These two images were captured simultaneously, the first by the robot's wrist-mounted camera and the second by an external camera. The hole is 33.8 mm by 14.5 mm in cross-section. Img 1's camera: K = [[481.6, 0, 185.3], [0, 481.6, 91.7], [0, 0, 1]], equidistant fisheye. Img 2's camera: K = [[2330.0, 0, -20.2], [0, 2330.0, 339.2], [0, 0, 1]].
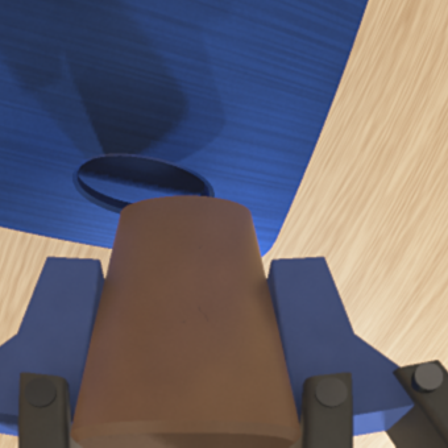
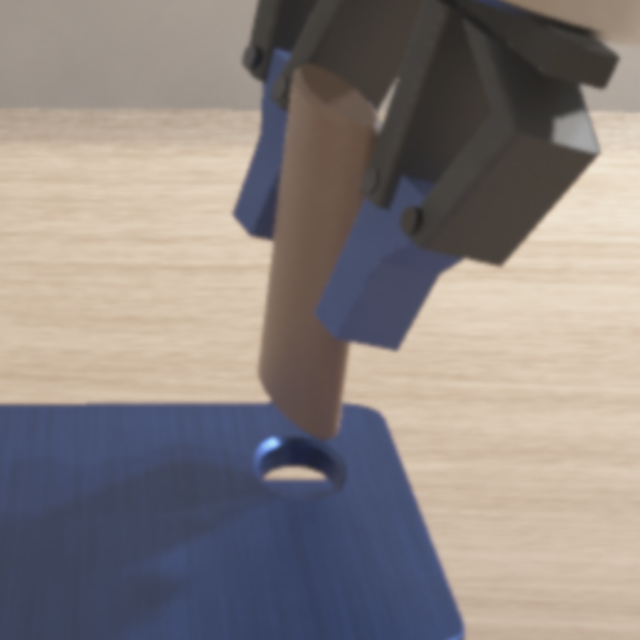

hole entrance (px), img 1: [146, 188]
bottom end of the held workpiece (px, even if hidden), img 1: [185, 213]
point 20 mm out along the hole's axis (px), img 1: [162, 232]
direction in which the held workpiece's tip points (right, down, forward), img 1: [0.00, -0.28, 0.96]
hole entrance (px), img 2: [300, 466]
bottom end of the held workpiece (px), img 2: [296, 402]
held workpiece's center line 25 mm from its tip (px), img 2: [312, 280]
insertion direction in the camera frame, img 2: [0.02, 0.96, 0.26]
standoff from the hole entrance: 10 mm
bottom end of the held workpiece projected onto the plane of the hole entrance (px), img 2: [295, 453]
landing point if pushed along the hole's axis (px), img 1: [176, 194]
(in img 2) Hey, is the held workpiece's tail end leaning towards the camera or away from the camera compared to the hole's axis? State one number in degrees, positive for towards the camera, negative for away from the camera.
13
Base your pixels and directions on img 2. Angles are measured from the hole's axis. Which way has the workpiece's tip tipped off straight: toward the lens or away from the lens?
Away from the lens, by 13°.
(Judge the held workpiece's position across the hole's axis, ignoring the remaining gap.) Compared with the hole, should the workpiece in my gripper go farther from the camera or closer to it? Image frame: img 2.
It should go closer to the camera.
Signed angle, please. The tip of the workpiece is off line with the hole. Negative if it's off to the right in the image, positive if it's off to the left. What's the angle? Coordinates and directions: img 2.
6°
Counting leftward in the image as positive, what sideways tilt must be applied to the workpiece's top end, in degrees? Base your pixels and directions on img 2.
6°
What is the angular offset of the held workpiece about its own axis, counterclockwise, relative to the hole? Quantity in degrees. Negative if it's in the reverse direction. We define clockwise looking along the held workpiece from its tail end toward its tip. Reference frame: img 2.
19
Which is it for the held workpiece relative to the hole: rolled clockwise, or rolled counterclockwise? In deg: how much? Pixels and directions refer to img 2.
19° counterclockwise
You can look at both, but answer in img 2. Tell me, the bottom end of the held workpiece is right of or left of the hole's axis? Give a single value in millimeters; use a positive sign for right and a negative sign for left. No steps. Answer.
-1
